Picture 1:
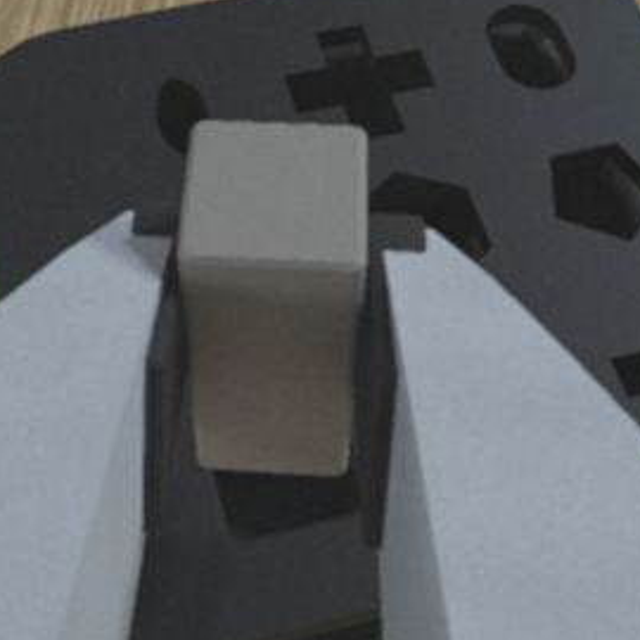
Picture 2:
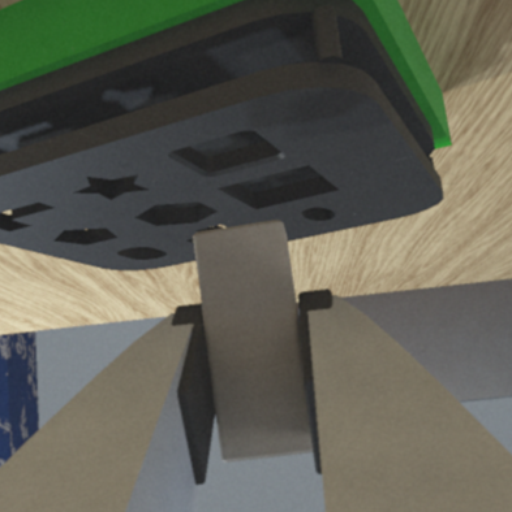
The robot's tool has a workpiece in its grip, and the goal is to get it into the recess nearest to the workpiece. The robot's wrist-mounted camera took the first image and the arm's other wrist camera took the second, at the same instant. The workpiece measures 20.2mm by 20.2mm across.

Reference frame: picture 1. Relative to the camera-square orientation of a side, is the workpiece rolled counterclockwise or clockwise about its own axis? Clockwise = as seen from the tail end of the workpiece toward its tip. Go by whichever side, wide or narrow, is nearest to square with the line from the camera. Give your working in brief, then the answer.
Across its tip, its midline runs from [207, 403] to [342, 410]
Square to the camera, that would run from [207, 405] to [342, 407]
So it's rolled about 3° clockwise
=> clockwise

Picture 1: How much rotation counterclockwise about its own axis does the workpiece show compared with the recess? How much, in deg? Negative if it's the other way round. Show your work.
Across its tip, its midline runs from [207, 403] to [342, 410]
Matched to the recess, that would run from [209, 422] to [339, 391]
So it's rolled about 18° clockwise
=> -18

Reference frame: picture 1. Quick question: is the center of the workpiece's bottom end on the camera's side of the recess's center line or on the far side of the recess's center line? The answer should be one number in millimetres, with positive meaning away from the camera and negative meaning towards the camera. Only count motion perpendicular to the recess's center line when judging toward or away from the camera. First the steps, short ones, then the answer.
Picture 1: tip at [274, 406], recess at [280, 458]
Picture 2: tip at [241, 233], recess at [228, 155]
Let g be the gap along the axis, d the offset away from picture 1's camera, and s the offset to the right in picture 1
s ≈ -1.2 mm
In picture 1 it looks 6.9 mm out along the axis: 0.38 g + 0.92 d + 0.01 s = 6.9
In picture 2 it looks 18.3 mm out along the axis: 0.93 g + 0.36 d + 0.04 s = 18.3
Solving: g = 20.0 mm, d = -0.8 mm
=> -0.8

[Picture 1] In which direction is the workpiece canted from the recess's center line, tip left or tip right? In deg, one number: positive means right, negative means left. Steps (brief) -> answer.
Tip at [274, 406]
30 mm back along its center line: [274, 287]
If it were straight, that would be at [279, 301]
The difference has a component of 5.4 px left
At about 8.21 px/mm, that's 5.4 / 8.21 = 0.7 mm
Its tail end leans asin(0.7 / 30) = 1° that way, so its tip points right
=> 1

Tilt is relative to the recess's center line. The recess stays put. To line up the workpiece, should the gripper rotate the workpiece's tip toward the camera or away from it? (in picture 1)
Rotate the tip 4° away from the camera.

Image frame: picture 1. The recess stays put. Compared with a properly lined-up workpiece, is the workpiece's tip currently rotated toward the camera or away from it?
The tip is rotated 4° toward the camera.
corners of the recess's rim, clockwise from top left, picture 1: [197, 411], [326, 382], [367, 507], [230, 541]
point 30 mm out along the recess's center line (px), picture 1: [285, 370]
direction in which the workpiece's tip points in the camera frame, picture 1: [0.04, 0.65, 0.75]
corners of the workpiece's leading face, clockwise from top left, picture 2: [194, 232], [279, 219], [283, 234], [208, 246]
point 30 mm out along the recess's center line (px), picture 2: [241, 276]
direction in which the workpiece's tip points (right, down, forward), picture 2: [-0.13, -0.98, 0.17]
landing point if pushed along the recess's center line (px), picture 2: [232, 153]
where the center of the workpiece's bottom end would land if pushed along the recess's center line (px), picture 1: [272, 462]
